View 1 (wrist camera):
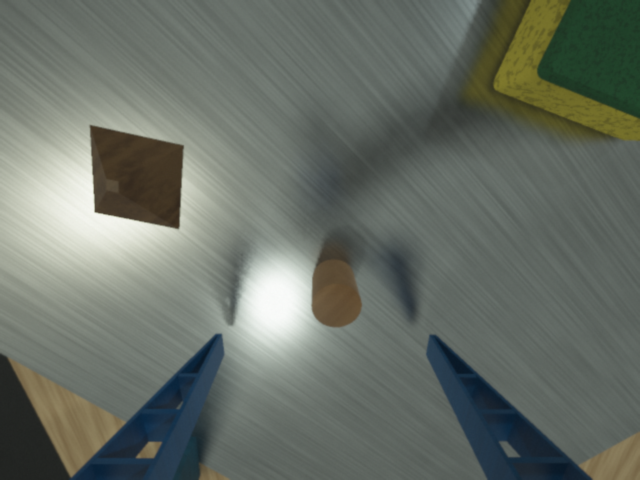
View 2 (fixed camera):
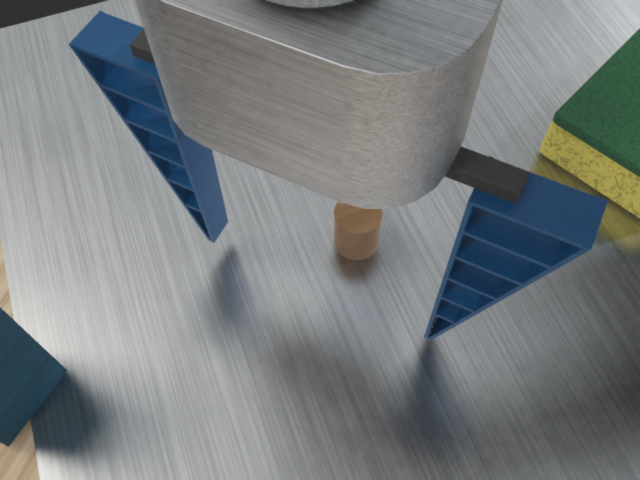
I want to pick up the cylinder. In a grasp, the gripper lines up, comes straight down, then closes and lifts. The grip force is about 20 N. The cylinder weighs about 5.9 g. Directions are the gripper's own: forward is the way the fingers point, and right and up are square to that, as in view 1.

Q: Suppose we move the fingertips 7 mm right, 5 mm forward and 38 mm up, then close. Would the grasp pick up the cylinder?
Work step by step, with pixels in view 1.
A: Open fingertips: [234, 272] and [449, 274]
Their height above the table: 8 mm
Way in: clear.
The fingers overlap it by 18 mm from their tips.
Width at the pads: 21 mm
Once gripped, the pads press on it head-on.
Weight: about 5.9 g
Center of mass: [334, 291], 7 mm horizontally from the middle of where it's gripped
The pads can hold that.
Answer: Yes

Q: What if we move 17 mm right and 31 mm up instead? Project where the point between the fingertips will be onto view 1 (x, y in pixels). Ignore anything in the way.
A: [363, 292]

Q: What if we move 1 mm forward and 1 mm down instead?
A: [325, 344]

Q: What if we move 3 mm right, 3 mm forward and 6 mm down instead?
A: [331, 348]

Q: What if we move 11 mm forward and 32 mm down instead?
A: [324, 375]
